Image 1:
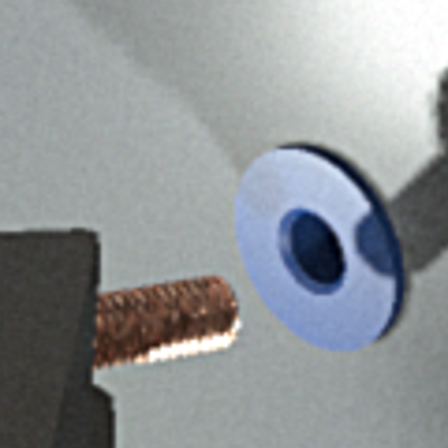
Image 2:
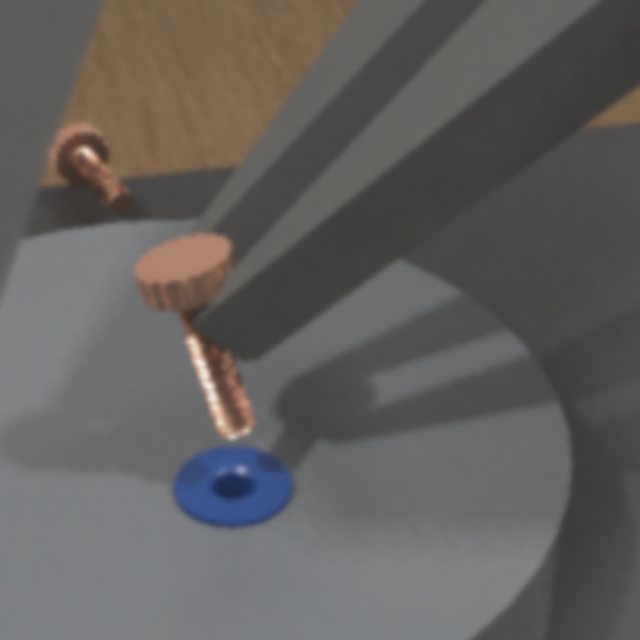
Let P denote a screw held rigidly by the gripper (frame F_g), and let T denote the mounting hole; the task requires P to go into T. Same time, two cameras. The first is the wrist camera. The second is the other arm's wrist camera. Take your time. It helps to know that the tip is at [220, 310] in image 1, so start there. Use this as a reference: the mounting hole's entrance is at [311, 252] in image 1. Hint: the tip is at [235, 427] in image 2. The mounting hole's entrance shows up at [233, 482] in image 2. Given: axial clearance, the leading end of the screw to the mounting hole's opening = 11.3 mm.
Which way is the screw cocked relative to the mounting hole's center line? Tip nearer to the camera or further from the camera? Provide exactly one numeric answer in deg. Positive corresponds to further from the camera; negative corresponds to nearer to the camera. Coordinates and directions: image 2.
-7
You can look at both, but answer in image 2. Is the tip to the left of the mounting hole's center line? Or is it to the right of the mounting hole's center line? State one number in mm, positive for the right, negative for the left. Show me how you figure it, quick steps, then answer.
Tip at [235, 427], mounting hole at [233, 482]
Gap along the axis ≈ 11.3 mm
Pushed straight in, it lands at [237, 484]
Its miss has a component of 3.8 px to the right
Scale that way ≈ 6.45 px/mm
Offset = 3.8 / 6.45 = 0.6 mm
Answer: 0.6
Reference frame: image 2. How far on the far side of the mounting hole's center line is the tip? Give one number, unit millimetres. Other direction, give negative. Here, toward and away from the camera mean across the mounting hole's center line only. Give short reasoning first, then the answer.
Image 2: tip at [235, 427], mounting hole at [233, 482]
Image 1: tip at [220, 310], mounting hole at [311, 252]
Let g be the gap along the axis, d the offset away from image 2's camera, and s the offset to the right in image 2
s ≈ 0.6 mm
In image 2 it looks 8.3 mm out along the axis: 0.76 g + 0.65 d = 8.3
In image 1 it looks 8.6 mm out along the axis: 0.76 g - 0.51 d - 0.39 s = 8.6
Solving: g = 11.3 mm, d = -0.5 mm
Answer: -0.5
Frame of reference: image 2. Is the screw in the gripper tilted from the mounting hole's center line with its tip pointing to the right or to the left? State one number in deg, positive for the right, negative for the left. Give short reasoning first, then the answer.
Tip at [235, 427]
20 mm back along its center line: [199, 313]
If it were straight, that would be at [233, 317]
The difference has a component of 33.9 px to the left
At about 7.03 px/mm, that's 33.9 / 7.03 = 4.8 mm
Its rear end leans asin(4.8 / 20) = 14° that way, so its tip points to the right
Answer: 14
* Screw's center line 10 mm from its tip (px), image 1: [111, 329]
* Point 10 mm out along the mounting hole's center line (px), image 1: [227, 295]
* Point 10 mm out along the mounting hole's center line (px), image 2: [232, 432]
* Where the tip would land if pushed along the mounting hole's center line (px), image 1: [315, 259]
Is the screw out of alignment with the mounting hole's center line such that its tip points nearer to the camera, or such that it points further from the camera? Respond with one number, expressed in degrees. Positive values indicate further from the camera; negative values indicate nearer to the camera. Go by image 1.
-3
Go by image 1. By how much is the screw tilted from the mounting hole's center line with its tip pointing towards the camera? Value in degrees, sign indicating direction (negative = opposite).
3
